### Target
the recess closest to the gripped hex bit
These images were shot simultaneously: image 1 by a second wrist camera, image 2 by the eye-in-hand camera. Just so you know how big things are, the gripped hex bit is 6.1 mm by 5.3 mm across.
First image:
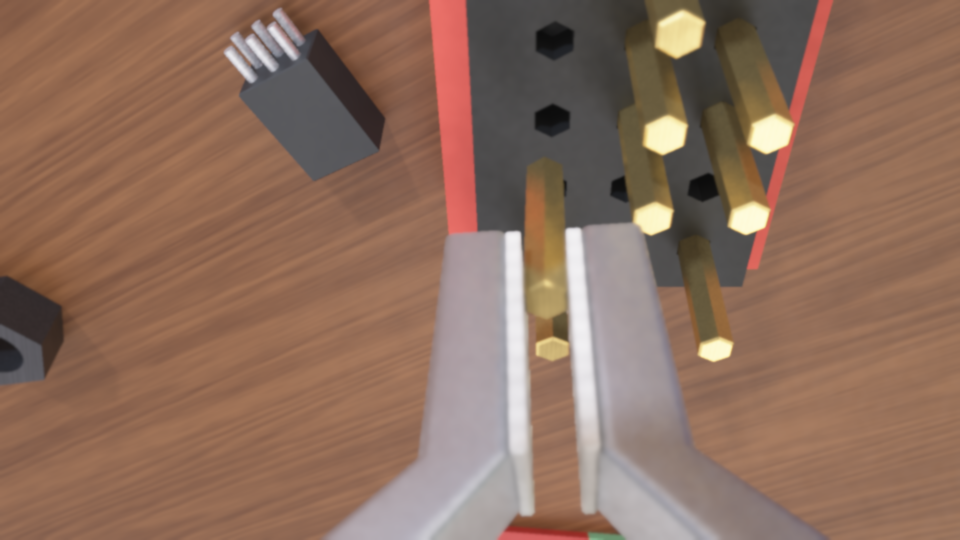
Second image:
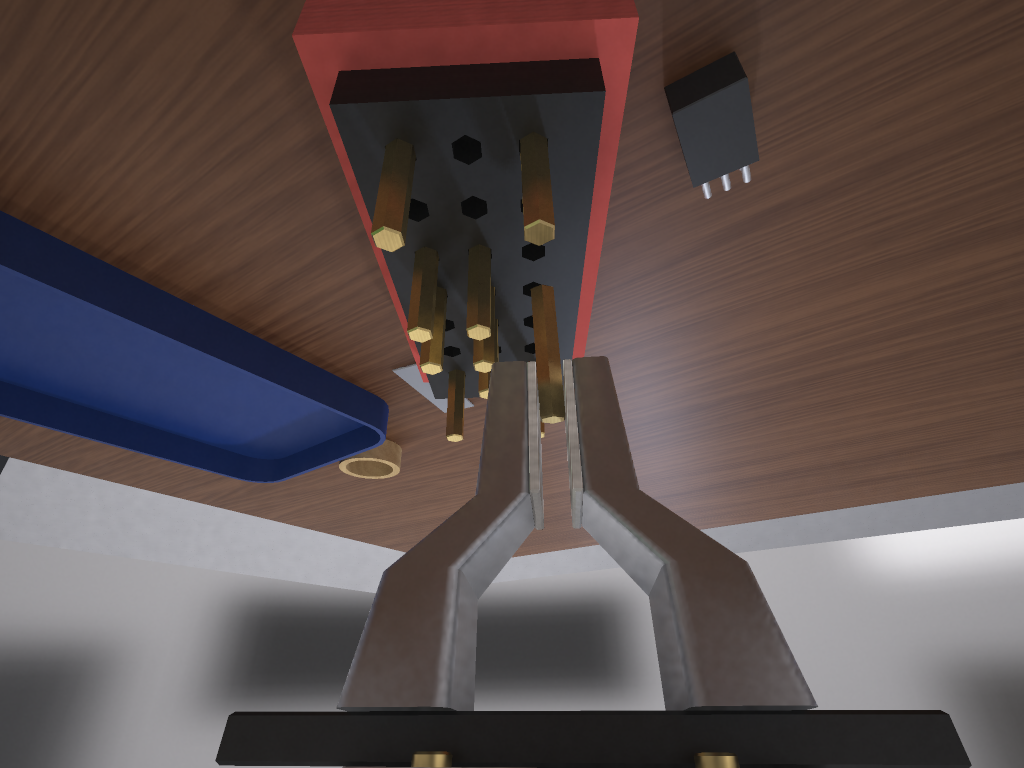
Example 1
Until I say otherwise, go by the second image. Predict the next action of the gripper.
Swing the gripped hex bit's back end 9° toward the camera, pivoting on its leading end. Turn it 3° clockwise, as seen from its back end. Move the gripped hex bit 1.5 mm left. Then slide it straight in.
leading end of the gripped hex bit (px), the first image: (545, 173)
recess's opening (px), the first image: (552, 120)
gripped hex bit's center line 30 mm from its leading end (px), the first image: (545, 294)
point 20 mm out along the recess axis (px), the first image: (556, 201)
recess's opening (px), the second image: (533, 251)
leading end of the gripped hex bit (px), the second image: (542, 290)
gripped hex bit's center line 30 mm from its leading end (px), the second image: (552, 413)
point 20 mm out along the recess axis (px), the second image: (537, 316)
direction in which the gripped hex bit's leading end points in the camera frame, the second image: [-0.05, -0.93, 0.36]
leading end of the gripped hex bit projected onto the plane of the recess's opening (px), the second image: (539, 250)
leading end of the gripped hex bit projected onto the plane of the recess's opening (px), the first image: (543, 123)
